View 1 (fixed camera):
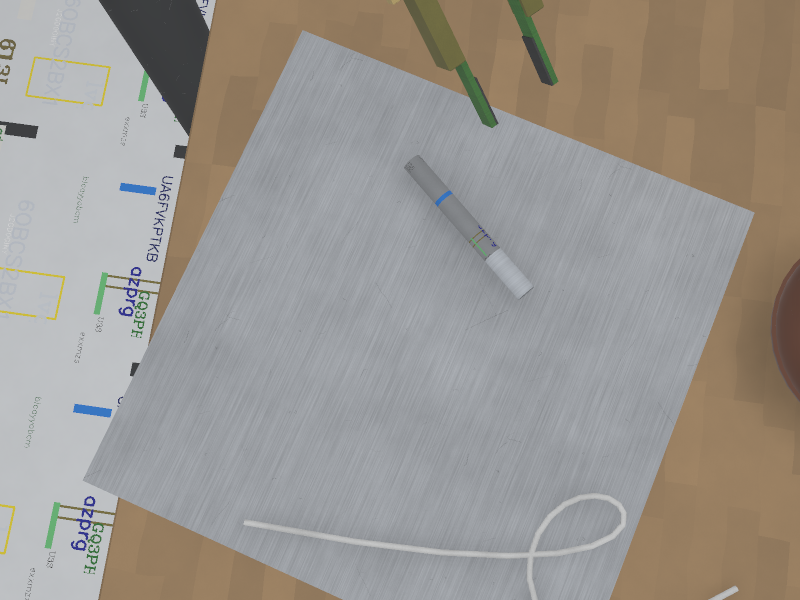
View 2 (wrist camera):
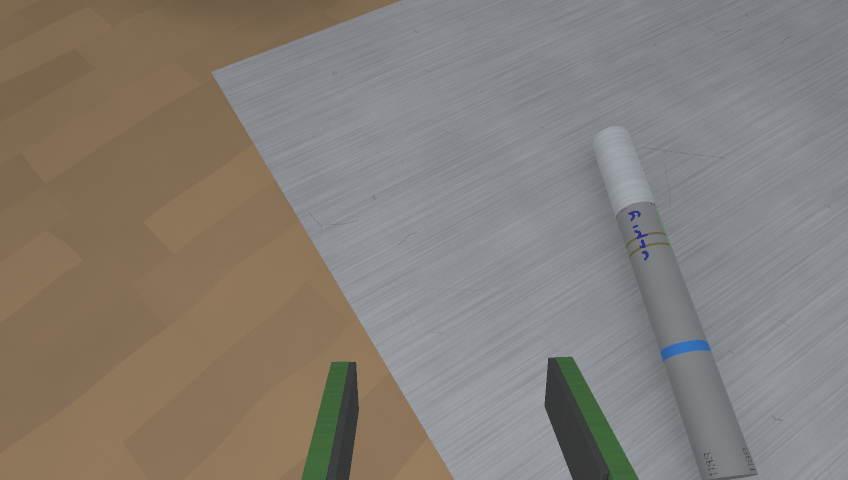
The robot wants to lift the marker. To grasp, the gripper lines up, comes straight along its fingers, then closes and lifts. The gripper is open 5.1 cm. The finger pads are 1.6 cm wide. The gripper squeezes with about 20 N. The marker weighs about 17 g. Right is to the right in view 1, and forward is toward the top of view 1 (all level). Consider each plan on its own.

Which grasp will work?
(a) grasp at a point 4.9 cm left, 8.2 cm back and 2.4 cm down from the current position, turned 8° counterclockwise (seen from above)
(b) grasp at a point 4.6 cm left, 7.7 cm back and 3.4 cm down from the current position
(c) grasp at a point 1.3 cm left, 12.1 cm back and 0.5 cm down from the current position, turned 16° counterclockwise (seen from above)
(b)

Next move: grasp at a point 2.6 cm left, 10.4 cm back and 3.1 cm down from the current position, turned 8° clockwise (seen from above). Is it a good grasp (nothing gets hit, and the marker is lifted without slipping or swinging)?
Yes

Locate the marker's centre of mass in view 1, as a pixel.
(468, 226)

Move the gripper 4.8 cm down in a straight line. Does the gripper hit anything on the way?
Yes

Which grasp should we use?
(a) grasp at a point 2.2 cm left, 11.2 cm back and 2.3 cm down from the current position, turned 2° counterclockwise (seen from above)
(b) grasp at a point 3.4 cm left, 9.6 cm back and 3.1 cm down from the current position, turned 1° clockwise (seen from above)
(b)

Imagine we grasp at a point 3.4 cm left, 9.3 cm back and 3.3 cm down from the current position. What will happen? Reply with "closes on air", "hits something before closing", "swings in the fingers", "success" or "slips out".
success

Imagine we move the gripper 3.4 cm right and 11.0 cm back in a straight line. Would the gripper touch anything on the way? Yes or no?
No

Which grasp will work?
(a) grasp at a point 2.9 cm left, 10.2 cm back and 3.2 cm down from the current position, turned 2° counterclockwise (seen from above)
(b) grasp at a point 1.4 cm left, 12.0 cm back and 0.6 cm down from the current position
(a)

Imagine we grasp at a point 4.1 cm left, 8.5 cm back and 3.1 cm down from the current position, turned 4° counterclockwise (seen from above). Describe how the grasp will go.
It's held firmly, and lifts cleanly.

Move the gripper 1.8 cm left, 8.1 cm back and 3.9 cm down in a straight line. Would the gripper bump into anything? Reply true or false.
true

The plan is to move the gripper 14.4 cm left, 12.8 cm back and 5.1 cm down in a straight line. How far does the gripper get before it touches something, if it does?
About 10.9 cm
